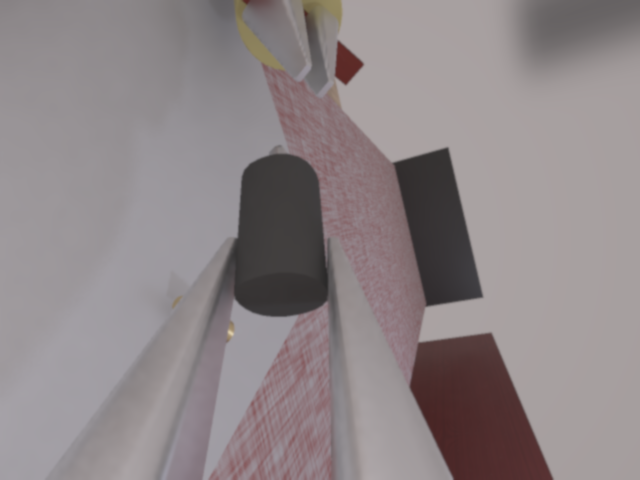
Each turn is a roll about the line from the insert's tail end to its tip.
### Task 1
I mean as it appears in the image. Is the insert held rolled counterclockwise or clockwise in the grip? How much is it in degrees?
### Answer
22° counterclockwise
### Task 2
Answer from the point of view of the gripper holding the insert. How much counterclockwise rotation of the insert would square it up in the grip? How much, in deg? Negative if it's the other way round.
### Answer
-22
